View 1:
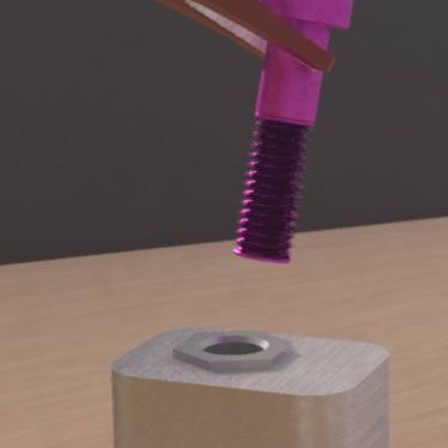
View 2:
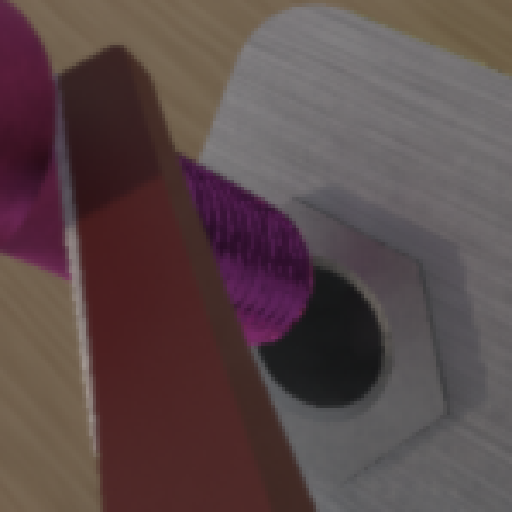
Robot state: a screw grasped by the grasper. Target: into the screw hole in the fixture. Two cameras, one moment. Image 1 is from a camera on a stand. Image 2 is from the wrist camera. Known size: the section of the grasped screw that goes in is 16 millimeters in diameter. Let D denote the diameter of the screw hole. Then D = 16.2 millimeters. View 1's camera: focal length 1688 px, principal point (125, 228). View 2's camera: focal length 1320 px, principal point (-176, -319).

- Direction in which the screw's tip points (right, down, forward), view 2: [0.63, 0.47, 0.62]
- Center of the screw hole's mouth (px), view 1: (233, 345)

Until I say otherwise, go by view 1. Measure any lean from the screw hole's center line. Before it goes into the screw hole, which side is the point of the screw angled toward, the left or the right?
It's angled toward the left.
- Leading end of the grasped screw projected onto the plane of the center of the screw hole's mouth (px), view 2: (307, 267)
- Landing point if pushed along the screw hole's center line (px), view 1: (263, 344)

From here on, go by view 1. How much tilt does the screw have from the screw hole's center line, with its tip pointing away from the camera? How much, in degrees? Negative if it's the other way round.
-7
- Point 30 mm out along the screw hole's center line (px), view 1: (231, 234)

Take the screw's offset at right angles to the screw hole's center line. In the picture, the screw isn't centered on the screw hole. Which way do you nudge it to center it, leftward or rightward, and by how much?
Leftward, 8 mm

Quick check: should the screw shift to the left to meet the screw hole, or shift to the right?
It should shift to the left.
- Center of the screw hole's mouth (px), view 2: (313, 336)
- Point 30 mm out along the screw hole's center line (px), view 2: (234, 350)
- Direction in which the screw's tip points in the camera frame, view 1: [-0.15, 0.98, 0.10]
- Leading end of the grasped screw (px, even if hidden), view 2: (248, 269)
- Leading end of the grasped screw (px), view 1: (261, 258)

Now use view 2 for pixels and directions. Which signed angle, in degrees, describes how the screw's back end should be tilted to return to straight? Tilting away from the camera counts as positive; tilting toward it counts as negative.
-4°
